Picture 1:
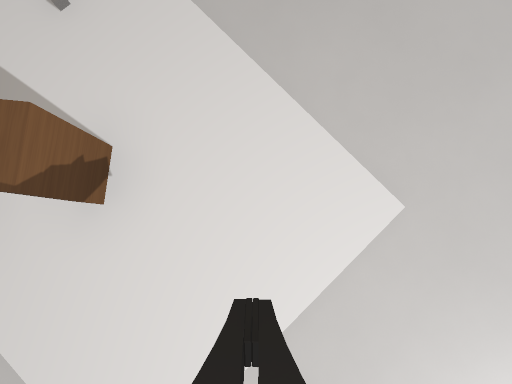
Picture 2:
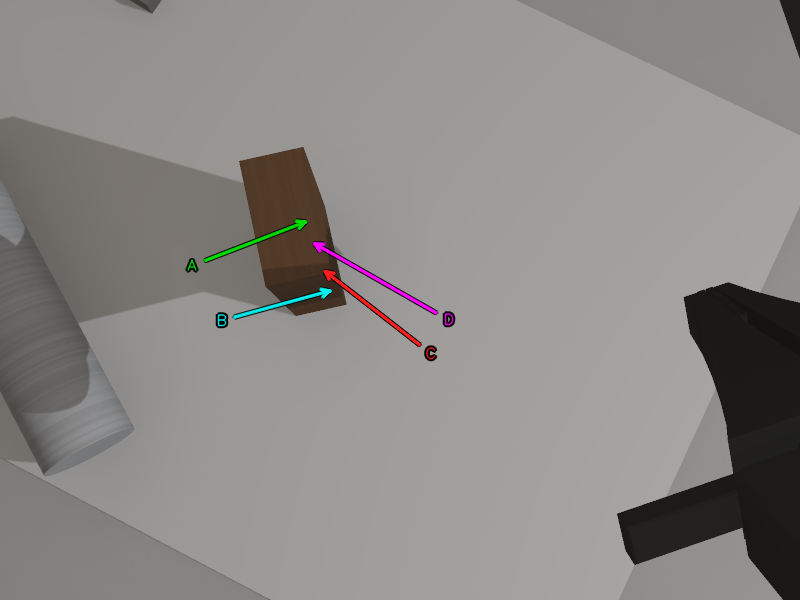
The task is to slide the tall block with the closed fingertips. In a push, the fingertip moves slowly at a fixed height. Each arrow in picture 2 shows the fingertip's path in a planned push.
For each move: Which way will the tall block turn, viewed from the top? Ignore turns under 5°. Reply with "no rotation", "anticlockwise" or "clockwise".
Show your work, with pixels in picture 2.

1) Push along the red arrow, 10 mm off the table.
Center of mass: (299, 241)
Path: (419, 344) to (325, 271)
The line of the push goes through the center of mass.
The fingertip meets that side 51° from head-on, so it slides along it, and the force ends up left of the center of mass.
That turns it clockwise.
Answer: clockwise
